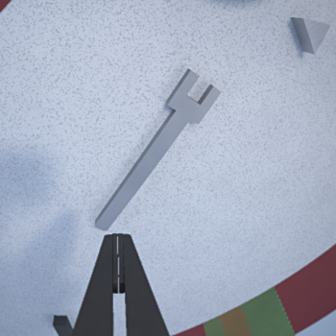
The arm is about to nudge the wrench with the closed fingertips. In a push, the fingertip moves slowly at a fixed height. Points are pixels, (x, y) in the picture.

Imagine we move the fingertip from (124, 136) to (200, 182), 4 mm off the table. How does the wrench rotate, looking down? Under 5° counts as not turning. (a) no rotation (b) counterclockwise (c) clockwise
c
